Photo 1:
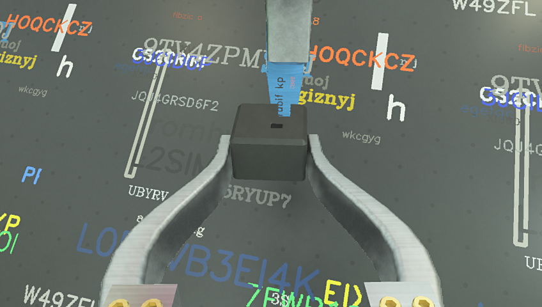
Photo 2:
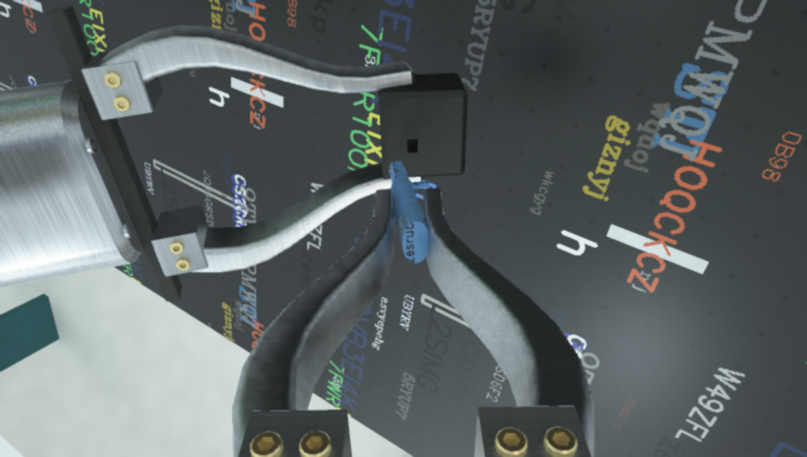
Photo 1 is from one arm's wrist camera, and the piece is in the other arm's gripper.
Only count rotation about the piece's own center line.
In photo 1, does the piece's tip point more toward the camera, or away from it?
Away
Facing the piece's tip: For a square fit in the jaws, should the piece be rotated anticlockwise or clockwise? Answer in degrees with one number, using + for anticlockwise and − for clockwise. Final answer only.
0.0
